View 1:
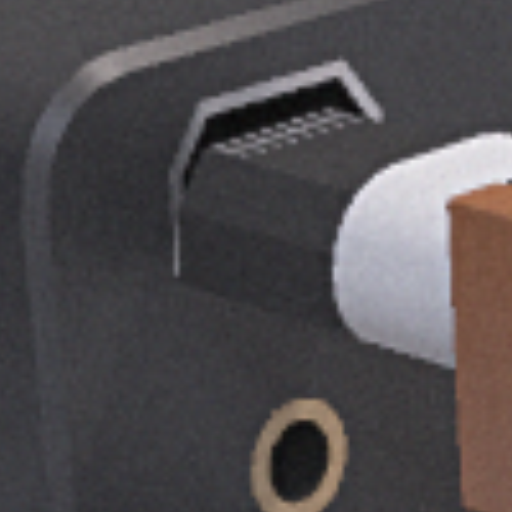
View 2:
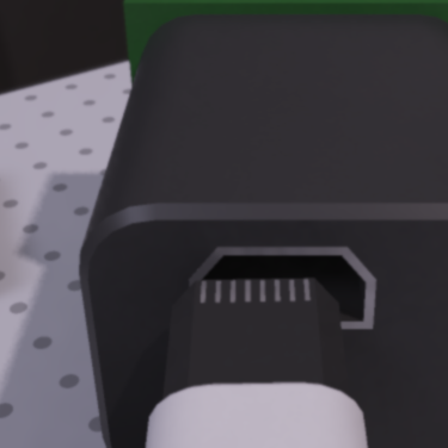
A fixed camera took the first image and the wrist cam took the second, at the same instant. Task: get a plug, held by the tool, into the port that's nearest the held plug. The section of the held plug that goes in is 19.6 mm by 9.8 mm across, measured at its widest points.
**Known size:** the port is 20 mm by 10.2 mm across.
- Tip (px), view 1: (268, 189)
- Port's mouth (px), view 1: (277, 159)
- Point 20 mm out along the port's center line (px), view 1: (462, 199)
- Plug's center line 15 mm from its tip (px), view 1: (410, 230)
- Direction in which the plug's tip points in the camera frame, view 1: [-0.71, -0.28, 0.64]
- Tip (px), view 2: (255, 309)
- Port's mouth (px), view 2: (282, 289)
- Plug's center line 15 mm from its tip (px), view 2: (256, 408)
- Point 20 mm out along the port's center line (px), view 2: (283, 413)
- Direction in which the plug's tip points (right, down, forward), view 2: [-0.03, -0.57, 0.82]
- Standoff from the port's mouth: 0.0022 m
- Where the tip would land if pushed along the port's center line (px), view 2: (256, 297)
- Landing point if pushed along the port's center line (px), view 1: (248, 185)
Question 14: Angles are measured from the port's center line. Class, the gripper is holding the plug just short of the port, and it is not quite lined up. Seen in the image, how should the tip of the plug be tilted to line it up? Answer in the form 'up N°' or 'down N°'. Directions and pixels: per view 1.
down 3°
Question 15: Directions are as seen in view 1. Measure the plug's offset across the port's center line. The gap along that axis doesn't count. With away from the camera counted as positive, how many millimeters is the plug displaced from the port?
-2.5 mm
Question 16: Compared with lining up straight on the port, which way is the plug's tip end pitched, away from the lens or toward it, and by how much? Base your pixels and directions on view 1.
Toward the lens, 3°
